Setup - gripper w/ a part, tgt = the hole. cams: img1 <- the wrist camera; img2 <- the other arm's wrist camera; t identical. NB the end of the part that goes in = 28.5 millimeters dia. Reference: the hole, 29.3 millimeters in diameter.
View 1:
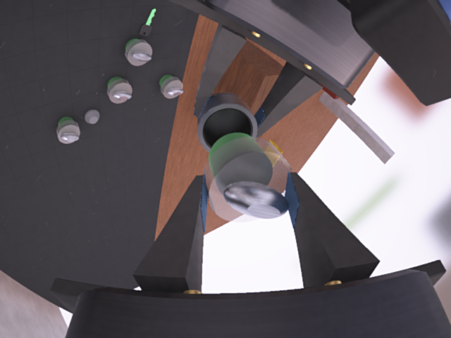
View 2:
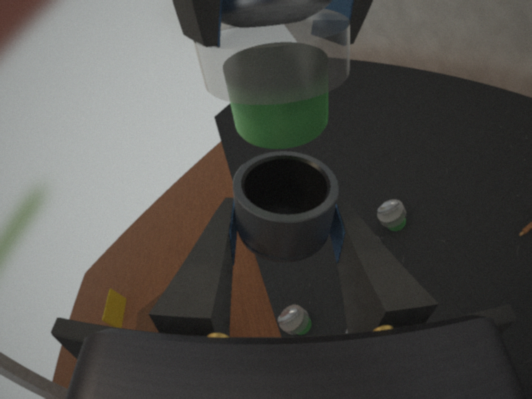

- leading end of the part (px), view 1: (233, 155)
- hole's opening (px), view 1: (228, 131)
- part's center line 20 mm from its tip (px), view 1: (244, 175)
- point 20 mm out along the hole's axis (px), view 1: (232, 147)
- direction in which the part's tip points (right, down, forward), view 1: [-0.25, -0.54, 0.80]
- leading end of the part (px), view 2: (281, 121)
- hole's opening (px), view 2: (285, 181)
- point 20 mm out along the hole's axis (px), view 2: (288, 132)
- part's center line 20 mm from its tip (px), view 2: (275, 62)
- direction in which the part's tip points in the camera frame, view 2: [0.12, 0.66, 0.74]
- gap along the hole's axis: 22.1 mm
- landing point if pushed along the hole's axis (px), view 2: (280, 176)
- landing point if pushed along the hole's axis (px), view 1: (228, 136)
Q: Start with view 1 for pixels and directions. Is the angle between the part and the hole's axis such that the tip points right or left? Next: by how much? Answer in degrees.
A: left, 7.7°
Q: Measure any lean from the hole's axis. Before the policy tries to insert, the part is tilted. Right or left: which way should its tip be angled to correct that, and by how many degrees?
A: Right, 7.7 degrees
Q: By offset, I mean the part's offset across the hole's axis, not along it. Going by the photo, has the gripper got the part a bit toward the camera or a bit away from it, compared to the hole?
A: A bit away from the camera, 3.4 mm.
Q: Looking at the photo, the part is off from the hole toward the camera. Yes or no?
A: No
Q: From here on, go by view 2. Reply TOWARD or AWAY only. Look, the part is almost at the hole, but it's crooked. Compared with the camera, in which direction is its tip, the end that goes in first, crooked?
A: AWAY
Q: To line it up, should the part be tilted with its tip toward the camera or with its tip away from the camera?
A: Tilt it 4.5° with its tip toward the camera.
